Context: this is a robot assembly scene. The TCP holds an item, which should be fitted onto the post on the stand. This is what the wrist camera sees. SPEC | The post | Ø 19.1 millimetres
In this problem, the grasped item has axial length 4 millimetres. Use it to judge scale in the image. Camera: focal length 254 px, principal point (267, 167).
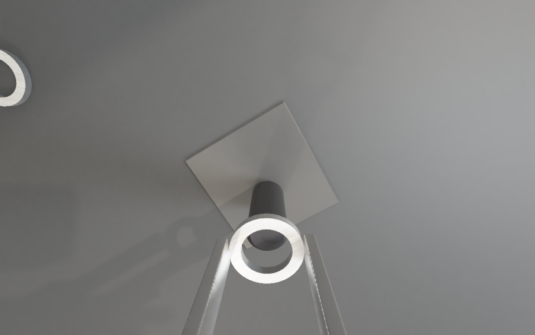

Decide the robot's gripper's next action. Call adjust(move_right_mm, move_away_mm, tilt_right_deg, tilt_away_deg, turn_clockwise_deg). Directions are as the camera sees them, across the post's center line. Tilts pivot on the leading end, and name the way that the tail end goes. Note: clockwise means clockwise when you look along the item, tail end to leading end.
adjust(0.0, 0.1, 0, 0, 0)
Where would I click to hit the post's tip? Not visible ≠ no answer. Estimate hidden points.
(267, 235)
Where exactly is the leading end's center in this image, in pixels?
(266, 246)
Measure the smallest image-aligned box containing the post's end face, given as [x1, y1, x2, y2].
[250, 219, 283, 249]
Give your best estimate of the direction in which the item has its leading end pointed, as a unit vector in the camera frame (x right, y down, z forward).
[0.01, -0.29, 0.96]
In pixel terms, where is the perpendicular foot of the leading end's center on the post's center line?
(266, 246)
